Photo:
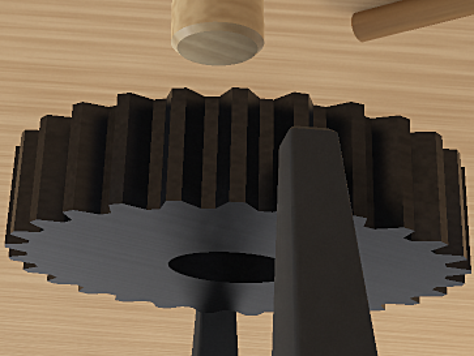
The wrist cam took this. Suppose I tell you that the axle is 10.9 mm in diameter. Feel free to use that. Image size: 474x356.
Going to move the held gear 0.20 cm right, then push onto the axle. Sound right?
No. That move goes the wrong way. Move the held gear 0.20 cm left. Then guide it straight on.
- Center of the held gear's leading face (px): (234, 170)
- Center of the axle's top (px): (217, 48)
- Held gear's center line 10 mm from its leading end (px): (232, 260)
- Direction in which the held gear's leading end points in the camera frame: [0.08, -0.89, 0.44]
